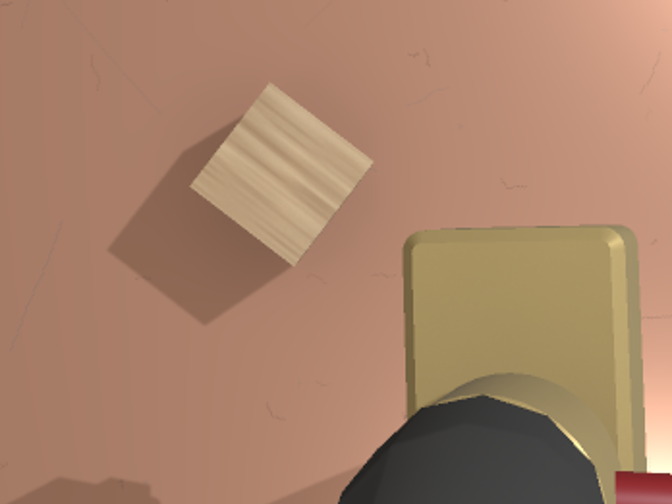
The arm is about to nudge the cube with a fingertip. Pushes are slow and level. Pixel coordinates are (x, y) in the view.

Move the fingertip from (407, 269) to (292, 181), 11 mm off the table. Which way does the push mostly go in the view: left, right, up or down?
left

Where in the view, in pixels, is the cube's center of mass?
(284, 176)

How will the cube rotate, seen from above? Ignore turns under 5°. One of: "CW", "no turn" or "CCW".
no turn
